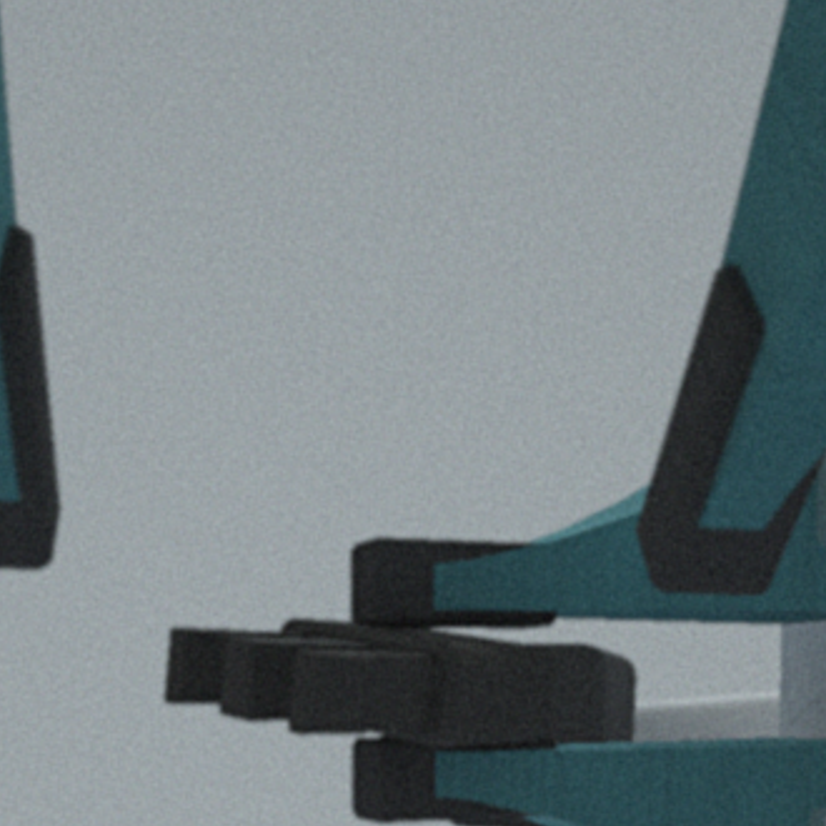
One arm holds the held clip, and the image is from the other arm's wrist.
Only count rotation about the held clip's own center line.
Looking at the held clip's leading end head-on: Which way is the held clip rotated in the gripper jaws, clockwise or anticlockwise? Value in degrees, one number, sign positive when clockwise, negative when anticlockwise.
9

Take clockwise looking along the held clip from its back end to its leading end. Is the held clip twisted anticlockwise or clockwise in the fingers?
anticlockwise

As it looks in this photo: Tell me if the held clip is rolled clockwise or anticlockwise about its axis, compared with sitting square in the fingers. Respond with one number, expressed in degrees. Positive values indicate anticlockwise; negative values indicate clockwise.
-9
